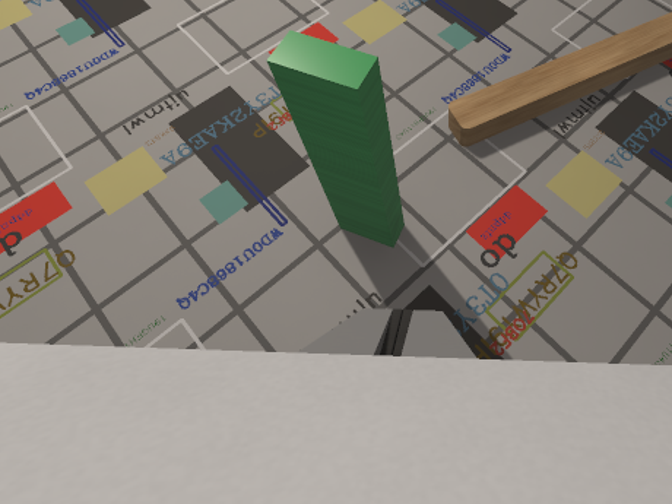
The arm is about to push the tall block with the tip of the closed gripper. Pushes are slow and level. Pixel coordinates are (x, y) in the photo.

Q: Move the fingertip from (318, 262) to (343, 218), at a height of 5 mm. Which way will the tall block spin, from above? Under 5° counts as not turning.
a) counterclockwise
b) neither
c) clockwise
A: c
